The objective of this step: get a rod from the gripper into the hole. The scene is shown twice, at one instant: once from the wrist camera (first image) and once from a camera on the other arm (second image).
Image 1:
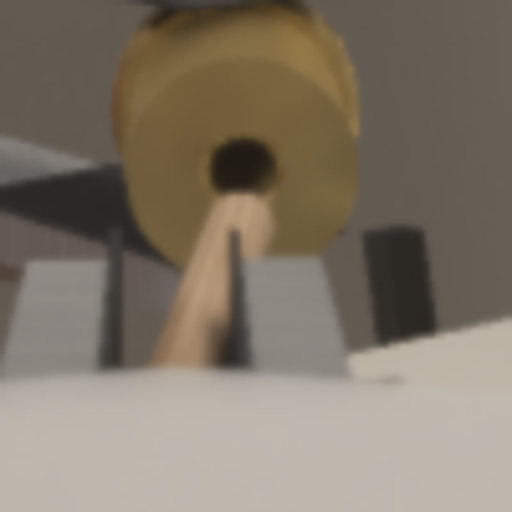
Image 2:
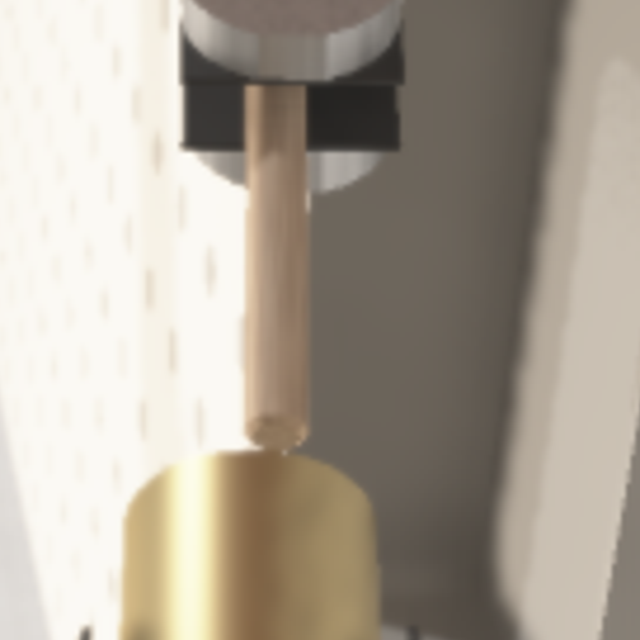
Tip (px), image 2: (275, 438)
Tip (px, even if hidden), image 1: (241, 222)
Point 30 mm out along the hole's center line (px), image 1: (258, 299)
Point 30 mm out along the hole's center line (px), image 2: (249, 190)

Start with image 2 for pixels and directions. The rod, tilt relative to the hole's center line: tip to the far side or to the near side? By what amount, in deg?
Far side, 7°

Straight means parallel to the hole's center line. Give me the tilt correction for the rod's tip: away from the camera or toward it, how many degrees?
Toward the camera, 7°
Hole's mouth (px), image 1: (242, 172)
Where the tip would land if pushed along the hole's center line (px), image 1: (238, 195)
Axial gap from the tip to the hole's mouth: 7 mm
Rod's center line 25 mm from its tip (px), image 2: (276, 138)
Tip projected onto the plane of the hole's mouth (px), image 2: (276, 526)
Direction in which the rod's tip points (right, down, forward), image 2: [-0.01, 0.89, -0.46]
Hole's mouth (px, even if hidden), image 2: (249, 528)
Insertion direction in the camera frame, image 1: [-0.01, -0.28, 0.96]
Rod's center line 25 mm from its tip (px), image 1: (197, 343)

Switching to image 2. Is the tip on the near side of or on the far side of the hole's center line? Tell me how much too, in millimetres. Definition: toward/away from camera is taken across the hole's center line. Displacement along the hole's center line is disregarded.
0 mm

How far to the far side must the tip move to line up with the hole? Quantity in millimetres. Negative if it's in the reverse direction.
0
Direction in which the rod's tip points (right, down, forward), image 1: [0.12, -0.29, 0.95]

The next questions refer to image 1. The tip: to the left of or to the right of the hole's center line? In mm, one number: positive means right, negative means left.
0
